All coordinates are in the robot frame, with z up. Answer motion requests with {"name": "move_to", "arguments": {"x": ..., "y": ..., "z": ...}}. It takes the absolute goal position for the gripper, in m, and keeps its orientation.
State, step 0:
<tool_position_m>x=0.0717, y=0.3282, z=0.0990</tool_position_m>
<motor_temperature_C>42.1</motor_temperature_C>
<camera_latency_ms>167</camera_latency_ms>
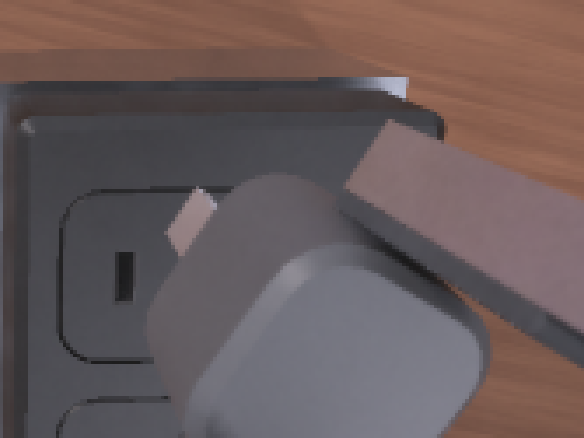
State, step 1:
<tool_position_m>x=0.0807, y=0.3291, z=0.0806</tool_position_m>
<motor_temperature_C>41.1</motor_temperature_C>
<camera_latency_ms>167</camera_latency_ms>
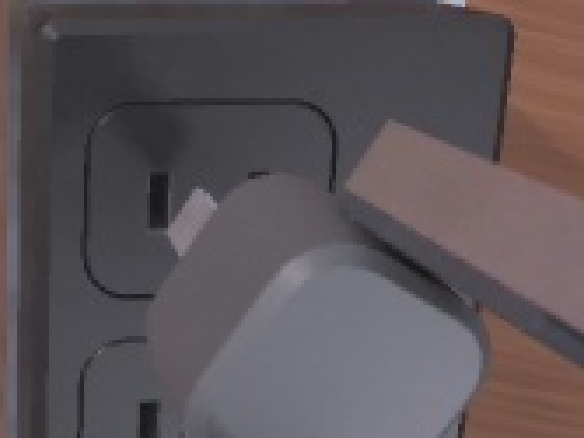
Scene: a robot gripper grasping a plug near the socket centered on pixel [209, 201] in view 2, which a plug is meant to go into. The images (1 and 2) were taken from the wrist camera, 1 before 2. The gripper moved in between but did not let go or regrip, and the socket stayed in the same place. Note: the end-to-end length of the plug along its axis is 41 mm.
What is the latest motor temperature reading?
41.1 C
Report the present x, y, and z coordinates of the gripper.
x=0.0807, y=0.3291, z=0.0806
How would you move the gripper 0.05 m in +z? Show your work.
Now at x=0.0807, y=0.3291, z=0.0806
Move by x=0.0000, y=0.0000, z=0.0500
x: 0.0807 + 0.0000 = 0.0807
y: 0.3291 + 0.0000 = 0.3291
z: 0.0806 + 0.0500 = 0.1306
Answer: {"name": "move_to", "arguments": {"x": 0.0807, "y": 0.3291, "z": 0.1306}}
